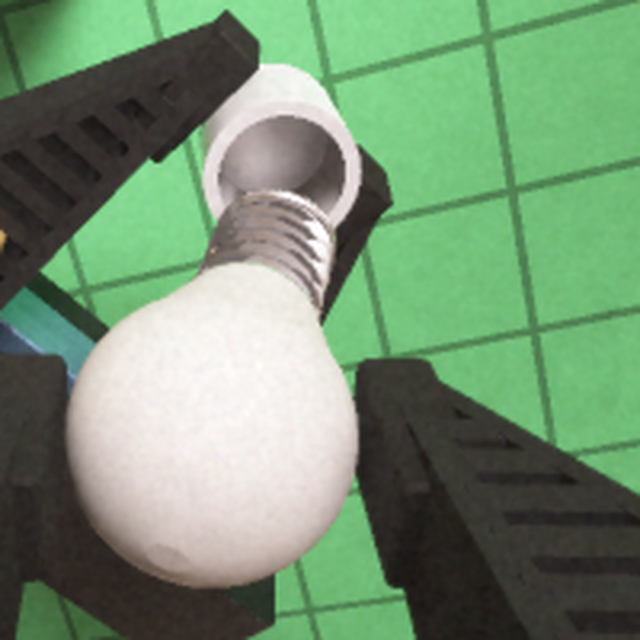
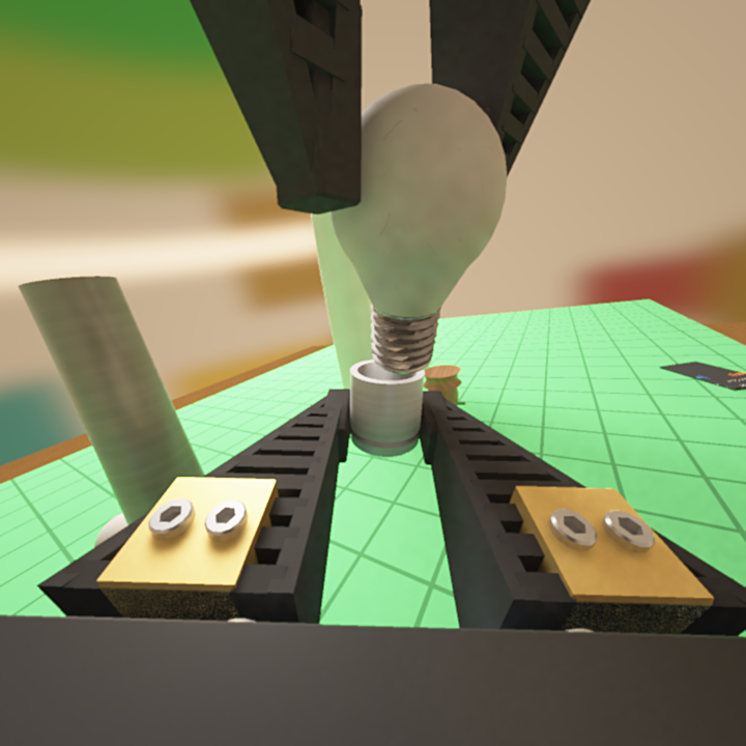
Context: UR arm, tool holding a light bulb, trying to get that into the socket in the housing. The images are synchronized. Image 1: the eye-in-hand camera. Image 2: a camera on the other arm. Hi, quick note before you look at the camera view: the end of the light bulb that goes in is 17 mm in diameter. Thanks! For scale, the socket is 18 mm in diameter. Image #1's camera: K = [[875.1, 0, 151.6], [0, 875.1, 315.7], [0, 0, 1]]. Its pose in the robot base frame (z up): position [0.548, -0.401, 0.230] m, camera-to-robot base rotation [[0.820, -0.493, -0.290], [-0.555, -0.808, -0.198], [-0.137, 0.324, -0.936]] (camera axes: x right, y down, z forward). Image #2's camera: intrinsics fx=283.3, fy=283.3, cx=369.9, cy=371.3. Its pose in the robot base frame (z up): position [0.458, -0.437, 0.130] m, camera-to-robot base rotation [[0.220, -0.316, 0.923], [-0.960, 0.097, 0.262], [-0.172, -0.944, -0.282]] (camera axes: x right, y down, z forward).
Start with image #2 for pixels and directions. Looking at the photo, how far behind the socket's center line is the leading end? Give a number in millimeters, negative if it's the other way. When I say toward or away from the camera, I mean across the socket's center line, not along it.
-4.8

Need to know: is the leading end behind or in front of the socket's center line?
in front

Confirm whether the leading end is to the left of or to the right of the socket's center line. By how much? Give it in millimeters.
4.1 mm right

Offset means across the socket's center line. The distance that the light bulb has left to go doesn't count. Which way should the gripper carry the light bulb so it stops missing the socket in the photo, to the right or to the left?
It should carry it to the left.

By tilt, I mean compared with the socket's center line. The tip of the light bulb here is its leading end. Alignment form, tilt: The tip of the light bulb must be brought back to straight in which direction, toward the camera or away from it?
The tip must be brought back 22° toward the camera.

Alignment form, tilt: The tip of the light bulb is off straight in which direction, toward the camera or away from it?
The tip is off straight by 22° away from the camera.
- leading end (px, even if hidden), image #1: (277, 236)
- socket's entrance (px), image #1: (281, 178)
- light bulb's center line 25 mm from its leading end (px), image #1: (234, 362)
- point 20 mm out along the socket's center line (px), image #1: (298, 233)
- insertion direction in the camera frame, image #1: [0.03, -0.48, 0.88]
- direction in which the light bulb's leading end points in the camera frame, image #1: [0.30, -0.66, 0.69]
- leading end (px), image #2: (402, 355)
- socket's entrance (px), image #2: (387, 370)
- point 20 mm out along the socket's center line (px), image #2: (389, 301)
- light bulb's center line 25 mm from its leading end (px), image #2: (409, 264)
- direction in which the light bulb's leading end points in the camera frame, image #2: [0.01, 0.75, 0.66]
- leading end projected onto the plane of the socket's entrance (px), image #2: (400, 376)
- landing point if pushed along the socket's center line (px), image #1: (272, 219)

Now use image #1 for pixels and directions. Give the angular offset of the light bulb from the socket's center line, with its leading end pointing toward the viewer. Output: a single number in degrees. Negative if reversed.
10
